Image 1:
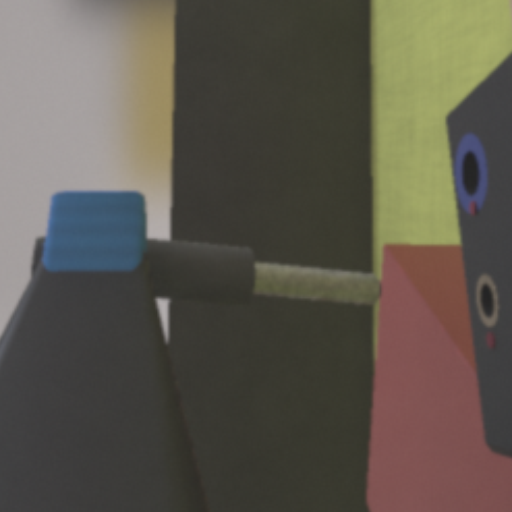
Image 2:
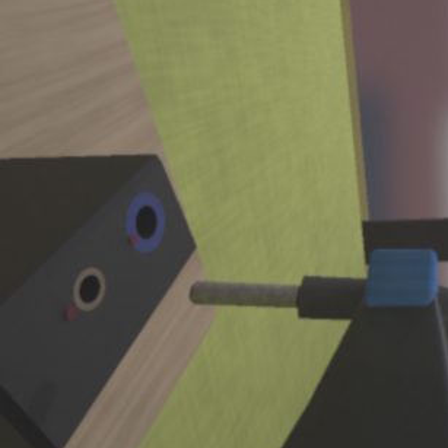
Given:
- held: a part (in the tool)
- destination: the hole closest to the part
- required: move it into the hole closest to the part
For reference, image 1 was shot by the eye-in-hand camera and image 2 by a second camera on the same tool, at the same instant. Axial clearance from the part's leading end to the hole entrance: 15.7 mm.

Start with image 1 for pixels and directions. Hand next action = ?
Tilt the part's tail end 3.9° down in the image and 9.4° away from the camera, pivoting on its tip. Shift the part 1.1 mm down in the image and 2.3 mm away from the camera. Then guide it straight in.
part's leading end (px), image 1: [377, 289]
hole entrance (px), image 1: [487, 300]
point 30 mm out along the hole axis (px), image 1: [269, 295]
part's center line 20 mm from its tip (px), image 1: [232, 275]
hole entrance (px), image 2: [89, 289]
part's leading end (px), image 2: [192, 292]
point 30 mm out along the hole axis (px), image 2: [272, 282]
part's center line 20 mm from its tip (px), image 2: [313, 297]
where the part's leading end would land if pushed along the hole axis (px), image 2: [99, 295]
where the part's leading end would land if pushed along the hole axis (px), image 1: [493, 292]
